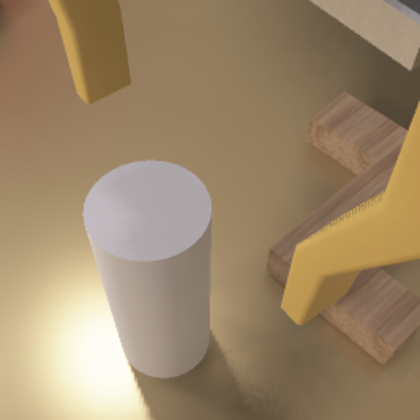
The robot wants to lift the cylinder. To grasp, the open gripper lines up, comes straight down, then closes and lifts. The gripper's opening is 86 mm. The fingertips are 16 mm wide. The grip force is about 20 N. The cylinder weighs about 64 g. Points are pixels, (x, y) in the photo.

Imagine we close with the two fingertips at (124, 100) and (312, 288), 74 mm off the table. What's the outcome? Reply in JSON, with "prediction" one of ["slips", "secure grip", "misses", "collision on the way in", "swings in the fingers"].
{"prediction": "slips"}
